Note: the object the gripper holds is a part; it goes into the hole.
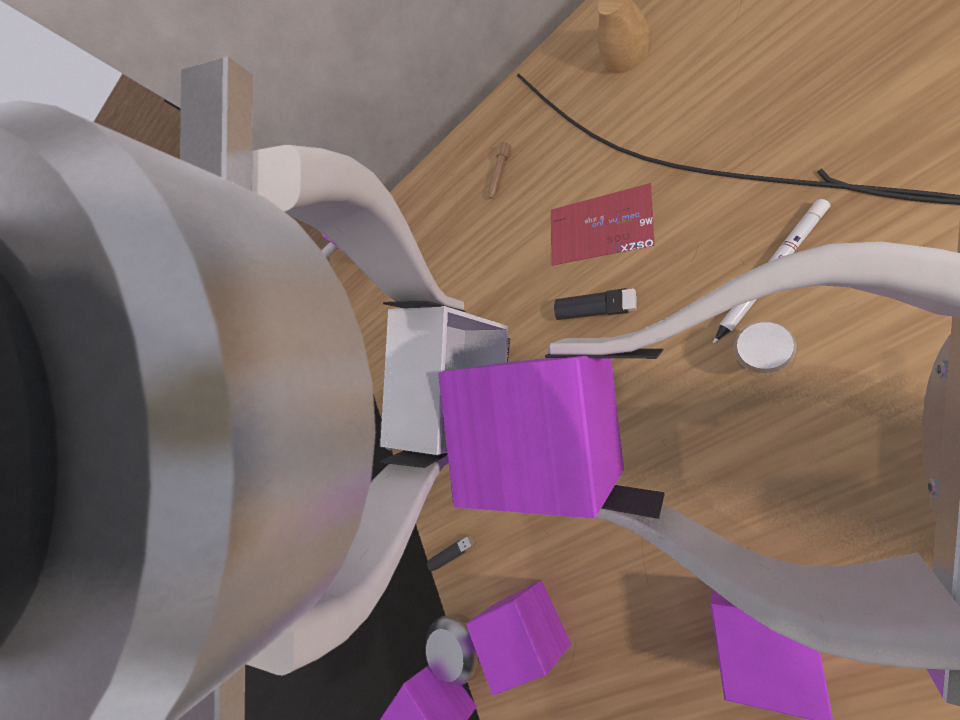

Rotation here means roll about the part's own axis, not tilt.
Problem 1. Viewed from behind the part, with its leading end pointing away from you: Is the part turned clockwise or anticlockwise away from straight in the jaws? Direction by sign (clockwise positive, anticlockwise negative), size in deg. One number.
5.6

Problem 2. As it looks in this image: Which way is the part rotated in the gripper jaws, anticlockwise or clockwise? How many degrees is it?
Clockwise, 5.6 deg

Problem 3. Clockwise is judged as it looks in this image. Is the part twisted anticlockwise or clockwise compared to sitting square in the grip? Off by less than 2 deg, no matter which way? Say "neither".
Clockwise

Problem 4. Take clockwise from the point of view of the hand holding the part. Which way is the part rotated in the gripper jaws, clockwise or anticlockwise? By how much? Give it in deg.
Clockwise, 5.6 deg
